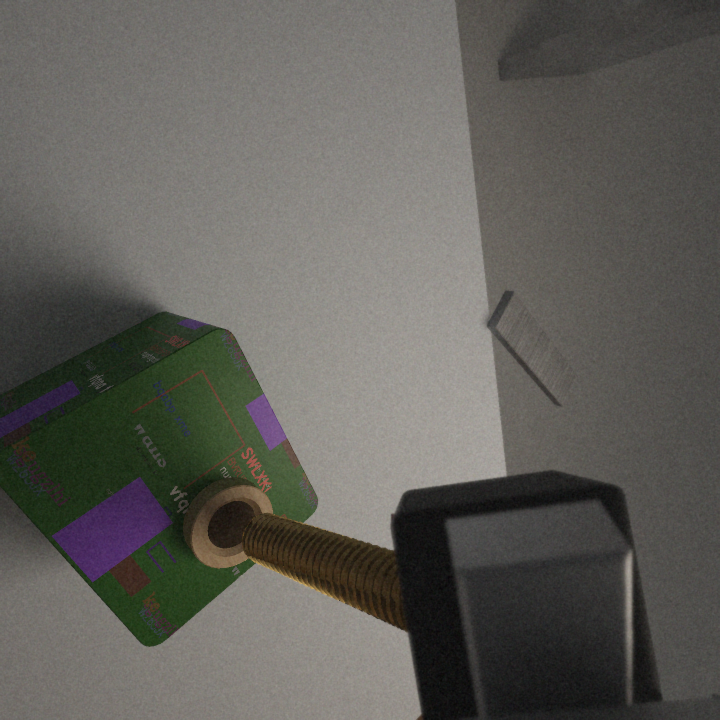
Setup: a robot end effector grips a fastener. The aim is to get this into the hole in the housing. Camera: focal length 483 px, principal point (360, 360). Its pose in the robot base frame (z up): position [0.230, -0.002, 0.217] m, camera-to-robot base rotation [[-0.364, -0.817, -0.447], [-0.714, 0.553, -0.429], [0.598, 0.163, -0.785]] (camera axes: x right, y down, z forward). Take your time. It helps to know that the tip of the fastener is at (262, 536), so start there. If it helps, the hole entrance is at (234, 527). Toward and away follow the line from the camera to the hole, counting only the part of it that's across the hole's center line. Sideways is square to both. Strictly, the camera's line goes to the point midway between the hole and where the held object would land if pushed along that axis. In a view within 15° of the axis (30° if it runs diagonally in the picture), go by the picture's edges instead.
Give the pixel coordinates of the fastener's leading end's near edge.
(248, 523)

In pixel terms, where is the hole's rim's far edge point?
(247, 541)

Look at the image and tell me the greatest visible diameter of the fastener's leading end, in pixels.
47

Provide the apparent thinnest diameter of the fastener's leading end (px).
36

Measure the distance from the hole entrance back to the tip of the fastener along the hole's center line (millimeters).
8.2

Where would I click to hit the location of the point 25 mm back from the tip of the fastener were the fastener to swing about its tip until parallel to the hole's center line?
(299, 575)

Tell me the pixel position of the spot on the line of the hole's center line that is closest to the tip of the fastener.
(244, 538)

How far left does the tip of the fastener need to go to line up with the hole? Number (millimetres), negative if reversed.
4.2

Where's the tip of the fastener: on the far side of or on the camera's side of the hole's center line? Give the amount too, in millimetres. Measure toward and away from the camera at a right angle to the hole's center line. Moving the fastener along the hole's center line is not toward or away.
4.9 mm to the far side

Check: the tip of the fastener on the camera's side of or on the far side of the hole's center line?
Far side

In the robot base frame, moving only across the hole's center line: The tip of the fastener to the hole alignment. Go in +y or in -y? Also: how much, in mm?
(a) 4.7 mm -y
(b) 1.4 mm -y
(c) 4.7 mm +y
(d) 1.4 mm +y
c

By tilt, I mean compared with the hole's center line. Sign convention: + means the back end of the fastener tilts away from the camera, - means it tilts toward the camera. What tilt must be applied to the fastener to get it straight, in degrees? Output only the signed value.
+8

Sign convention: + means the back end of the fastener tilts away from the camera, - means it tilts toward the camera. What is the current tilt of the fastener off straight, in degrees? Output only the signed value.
-8

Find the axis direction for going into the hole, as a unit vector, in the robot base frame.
[0.00, 0.00, -1.00]

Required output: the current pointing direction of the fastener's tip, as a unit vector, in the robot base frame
[-0.16, 0.20, -0.97]

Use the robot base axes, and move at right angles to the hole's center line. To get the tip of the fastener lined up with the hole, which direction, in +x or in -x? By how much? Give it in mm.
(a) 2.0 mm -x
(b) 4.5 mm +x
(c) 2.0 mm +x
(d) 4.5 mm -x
b

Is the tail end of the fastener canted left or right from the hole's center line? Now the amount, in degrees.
12° right

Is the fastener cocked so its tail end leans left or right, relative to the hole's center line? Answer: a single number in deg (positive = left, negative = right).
-12

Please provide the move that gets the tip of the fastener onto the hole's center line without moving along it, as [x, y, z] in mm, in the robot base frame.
[4.5, 4.7, 0.0]
